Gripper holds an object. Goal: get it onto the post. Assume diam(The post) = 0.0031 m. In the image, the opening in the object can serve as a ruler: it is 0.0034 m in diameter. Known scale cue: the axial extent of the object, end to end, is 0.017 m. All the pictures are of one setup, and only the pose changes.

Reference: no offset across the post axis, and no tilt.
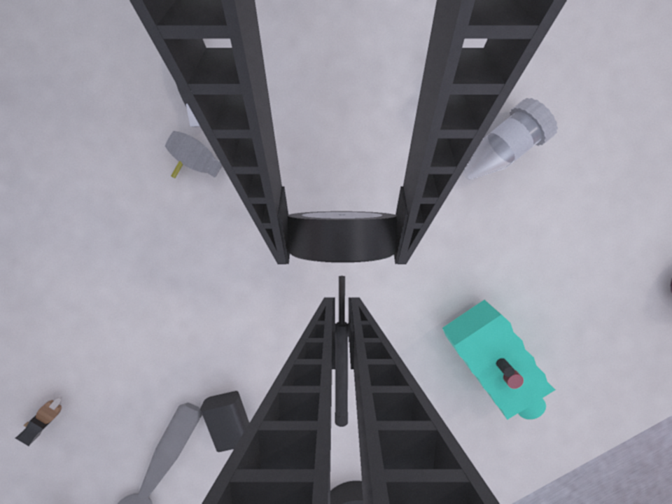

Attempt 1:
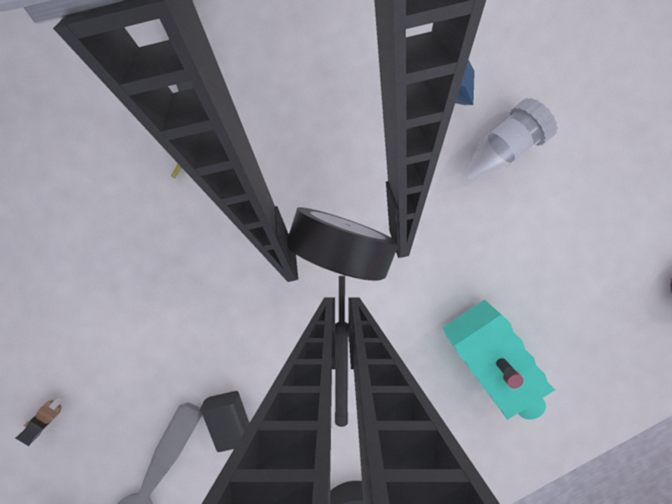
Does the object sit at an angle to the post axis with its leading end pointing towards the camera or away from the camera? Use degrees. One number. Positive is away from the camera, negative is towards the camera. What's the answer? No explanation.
1.1
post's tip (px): (341,276)
